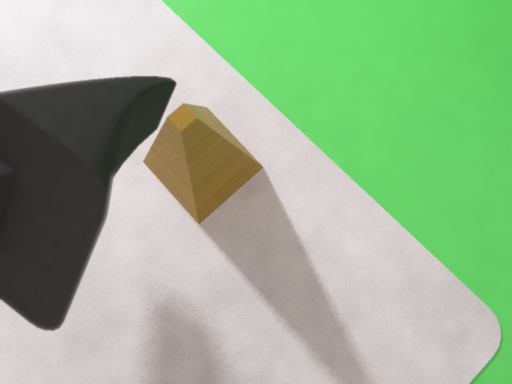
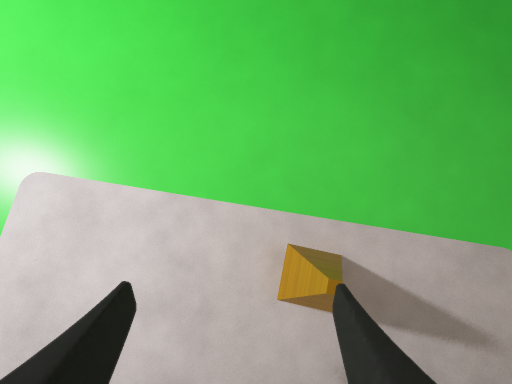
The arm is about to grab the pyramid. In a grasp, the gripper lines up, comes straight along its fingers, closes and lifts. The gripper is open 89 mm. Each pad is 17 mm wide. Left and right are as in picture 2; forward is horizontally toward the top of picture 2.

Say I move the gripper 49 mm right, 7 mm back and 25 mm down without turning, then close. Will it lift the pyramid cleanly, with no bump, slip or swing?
No

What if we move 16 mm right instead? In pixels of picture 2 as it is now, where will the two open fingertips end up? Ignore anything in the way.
[169, 294] and [369, 296]

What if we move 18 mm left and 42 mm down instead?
[134, 284] and [283, 286]

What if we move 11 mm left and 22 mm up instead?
[79, 302] and [321, 305]

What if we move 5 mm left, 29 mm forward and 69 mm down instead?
[173, 238] and [298, 239]
